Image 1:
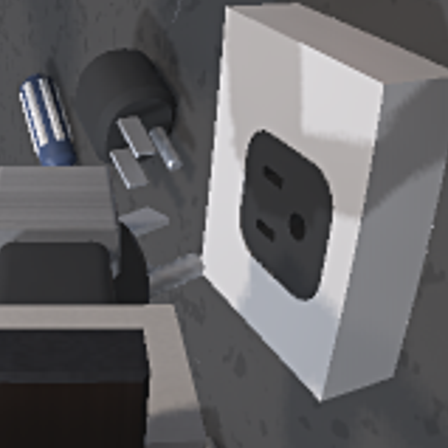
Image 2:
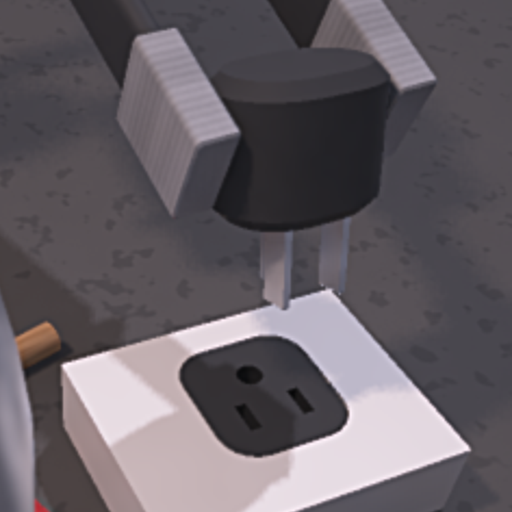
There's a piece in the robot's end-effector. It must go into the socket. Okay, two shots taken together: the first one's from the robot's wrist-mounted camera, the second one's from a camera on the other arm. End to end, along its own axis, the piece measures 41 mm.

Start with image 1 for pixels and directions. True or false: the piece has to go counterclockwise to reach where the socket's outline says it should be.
False.
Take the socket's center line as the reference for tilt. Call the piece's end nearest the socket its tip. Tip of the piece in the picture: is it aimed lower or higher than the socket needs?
higher
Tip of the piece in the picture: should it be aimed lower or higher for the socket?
lower
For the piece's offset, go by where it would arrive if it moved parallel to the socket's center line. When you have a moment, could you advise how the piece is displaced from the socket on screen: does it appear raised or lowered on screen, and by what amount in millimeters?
Lowered, 3.7 mm
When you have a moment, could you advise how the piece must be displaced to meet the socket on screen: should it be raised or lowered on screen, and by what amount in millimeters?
Raised, 3.7 mm
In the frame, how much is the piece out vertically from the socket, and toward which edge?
3.7 mm, toward the bottom edge
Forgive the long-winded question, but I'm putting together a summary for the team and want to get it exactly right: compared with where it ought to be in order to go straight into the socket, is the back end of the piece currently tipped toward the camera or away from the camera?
Toward
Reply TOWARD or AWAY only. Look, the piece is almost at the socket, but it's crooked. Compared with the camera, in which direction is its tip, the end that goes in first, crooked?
AWAY
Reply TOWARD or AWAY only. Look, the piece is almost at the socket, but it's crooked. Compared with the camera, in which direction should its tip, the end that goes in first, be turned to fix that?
TOWARD
